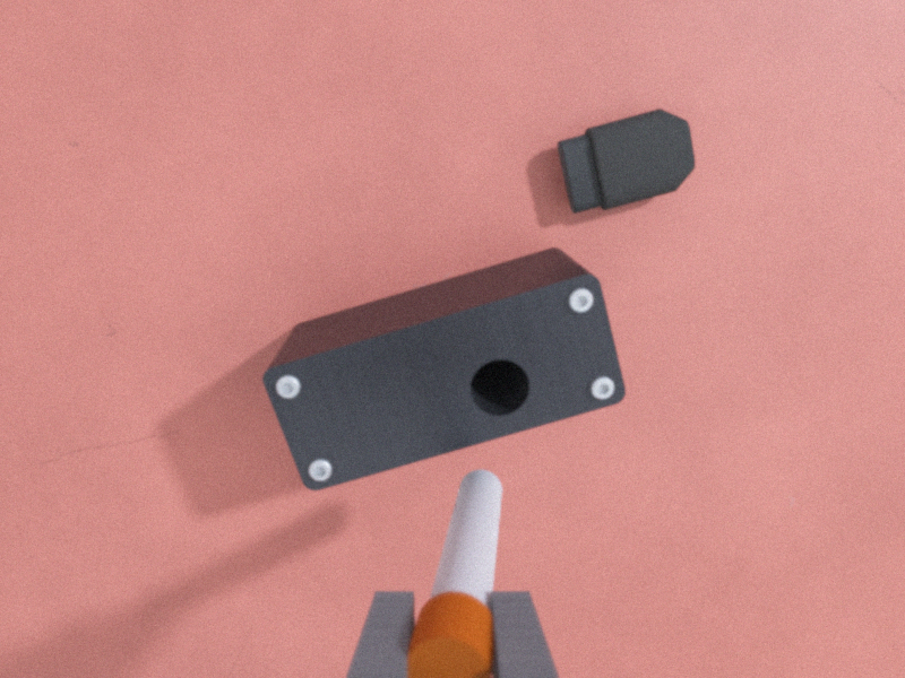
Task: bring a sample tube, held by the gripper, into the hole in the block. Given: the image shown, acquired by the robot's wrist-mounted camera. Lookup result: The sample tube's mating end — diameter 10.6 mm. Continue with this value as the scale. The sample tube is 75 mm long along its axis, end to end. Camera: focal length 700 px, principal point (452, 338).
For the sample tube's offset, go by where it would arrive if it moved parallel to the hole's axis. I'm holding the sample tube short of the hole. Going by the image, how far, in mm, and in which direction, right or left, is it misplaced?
10.4 mm, left
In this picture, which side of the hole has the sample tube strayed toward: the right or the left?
It has strayed toward the left.
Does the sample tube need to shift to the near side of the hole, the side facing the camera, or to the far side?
near
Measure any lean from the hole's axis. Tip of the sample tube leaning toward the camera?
No
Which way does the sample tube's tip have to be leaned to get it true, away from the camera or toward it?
Toward
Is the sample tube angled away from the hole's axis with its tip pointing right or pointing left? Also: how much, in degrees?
6.8° right
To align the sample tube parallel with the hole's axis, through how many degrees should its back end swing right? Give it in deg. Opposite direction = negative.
6.8
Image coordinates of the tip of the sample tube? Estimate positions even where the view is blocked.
(480, 488)
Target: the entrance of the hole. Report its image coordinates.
(500, 387)
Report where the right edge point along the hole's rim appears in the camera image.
(529, 380)
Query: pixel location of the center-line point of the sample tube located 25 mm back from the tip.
(473, 530)
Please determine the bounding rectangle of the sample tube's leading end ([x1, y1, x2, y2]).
[462, 470, 499, 506]
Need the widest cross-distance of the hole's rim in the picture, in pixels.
60
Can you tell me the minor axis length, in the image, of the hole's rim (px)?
55
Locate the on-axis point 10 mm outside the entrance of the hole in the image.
(505, 403)
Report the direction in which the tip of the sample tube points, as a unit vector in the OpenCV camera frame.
[0.10, -0.15, 0.98]
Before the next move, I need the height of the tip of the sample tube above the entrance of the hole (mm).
1.1
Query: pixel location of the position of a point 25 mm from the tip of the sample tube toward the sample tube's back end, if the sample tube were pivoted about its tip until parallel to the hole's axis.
(491, 544)
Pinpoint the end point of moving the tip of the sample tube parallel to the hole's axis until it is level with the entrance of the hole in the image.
(480, 486)
